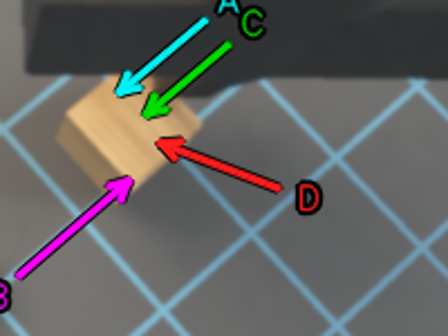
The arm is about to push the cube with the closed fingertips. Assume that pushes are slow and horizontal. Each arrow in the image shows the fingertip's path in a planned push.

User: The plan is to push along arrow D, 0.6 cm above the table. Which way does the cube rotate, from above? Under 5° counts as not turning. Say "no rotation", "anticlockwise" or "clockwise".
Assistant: anticlockwise
